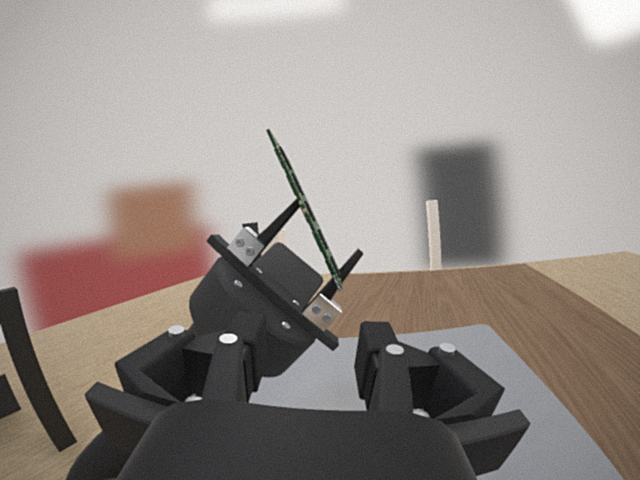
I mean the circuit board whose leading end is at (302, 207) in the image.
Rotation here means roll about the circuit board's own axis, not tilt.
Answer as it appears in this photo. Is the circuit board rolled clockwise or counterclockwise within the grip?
Clockwise
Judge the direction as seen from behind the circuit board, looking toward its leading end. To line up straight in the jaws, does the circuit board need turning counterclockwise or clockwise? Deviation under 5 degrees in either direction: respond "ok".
Clockwise
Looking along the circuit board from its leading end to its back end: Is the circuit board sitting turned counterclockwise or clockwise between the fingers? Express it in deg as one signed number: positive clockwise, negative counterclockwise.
25
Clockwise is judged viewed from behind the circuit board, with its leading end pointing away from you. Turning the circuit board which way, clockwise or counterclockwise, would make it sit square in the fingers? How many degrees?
Clockwise, 25 degrees
